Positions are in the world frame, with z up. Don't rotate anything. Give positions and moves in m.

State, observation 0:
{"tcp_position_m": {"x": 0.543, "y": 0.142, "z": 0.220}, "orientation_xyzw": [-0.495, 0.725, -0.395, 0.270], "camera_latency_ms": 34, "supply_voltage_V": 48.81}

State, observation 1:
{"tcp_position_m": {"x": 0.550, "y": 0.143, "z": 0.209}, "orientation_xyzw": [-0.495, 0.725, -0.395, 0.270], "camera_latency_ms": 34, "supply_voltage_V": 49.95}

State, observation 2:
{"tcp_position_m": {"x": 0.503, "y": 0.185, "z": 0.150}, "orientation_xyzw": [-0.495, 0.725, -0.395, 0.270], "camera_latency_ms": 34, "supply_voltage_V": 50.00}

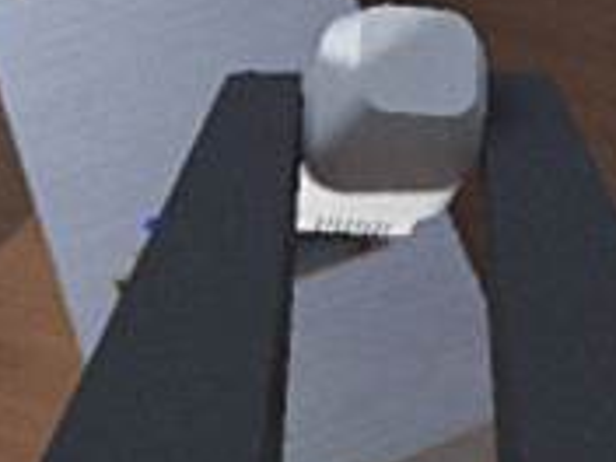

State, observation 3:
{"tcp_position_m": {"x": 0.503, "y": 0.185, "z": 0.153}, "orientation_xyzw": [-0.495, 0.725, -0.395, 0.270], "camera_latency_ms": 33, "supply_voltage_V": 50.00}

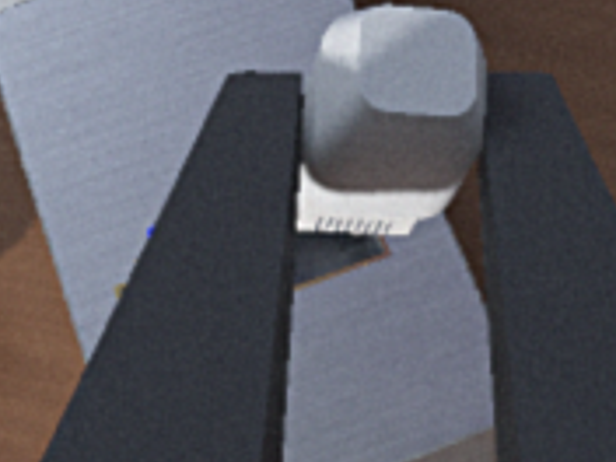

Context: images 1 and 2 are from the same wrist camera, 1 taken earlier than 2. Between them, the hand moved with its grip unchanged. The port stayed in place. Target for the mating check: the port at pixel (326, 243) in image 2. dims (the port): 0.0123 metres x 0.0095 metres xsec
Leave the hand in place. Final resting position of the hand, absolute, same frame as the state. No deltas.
{"x": 0.503, "y": 0.185, "z": 0.153}

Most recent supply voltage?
50.00 V
